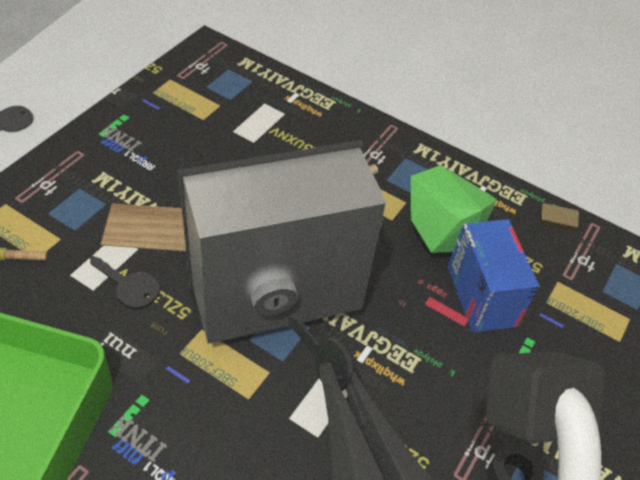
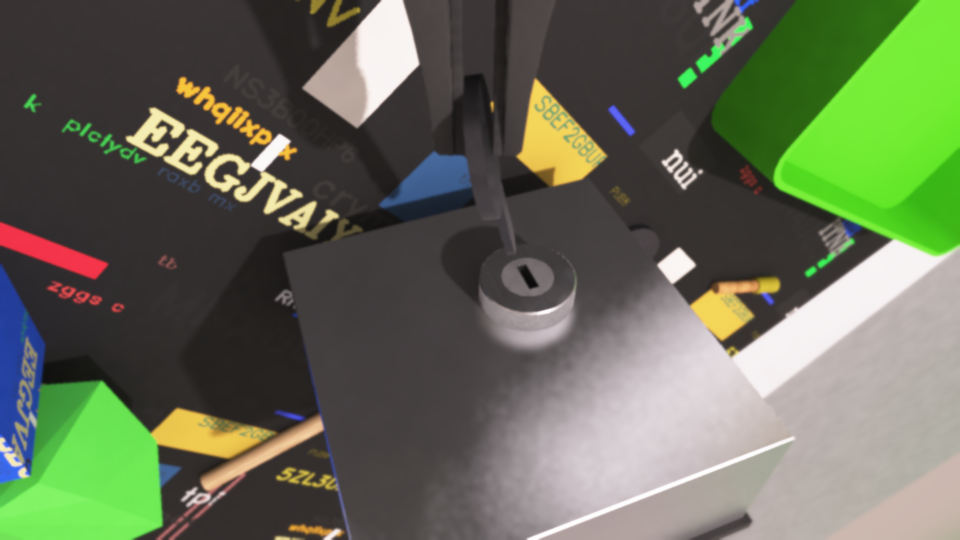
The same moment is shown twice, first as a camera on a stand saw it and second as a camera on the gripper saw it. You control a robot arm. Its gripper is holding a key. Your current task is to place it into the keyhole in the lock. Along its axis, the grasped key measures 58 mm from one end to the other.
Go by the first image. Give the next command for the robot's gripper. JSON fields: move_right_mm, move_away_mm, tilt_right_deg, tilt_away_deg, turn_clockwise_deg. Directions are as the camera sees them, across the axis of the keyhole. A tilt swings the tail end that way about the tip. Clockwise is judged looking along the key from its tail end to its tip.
{"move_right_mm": -5.1, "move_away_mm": -1.0, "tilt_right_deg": -18, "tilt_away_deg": 10, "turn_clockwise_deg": -21}
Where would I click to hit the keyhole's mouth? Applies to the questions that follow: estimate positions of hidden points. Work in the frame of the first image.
(276, 302)
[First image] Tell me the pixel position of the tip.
(290, 316)
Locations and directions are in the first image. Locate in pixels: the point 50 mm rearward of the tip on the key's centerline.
(339, 372)
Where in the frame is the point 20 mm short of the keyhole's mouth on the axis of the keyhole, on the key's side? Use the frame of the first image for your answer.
(285, 330)
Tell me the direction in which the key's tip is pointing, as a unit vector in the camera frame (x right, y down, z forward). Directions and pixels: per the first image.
[-0.55, -0.52, 0.65]
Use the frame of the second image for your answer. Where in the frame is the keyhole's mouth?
(527, 276)
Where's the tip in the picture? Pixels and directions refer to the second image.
(511, 250)
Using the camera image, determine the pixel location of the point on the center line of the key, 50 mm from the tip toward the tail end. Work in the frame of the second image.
(478, 130)
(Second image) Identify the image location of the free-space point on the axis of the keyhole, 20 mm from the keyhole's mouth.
(531, 222)
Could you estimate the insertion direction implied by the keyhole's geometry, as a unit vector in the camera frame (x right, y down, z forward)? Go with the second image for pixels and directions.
[0.01, 0.70, 0.72]
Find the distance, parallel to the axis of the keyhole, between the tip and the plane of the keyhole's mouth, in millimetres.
11.9 mm
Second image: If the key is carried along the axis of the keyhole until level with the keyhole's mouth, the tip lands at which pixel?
(510, 281)
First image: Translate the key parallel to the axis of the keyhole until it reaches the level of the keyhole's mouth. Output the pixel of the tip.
(284, 300)
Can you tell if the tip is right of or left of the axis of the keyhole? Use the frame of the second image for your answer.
left
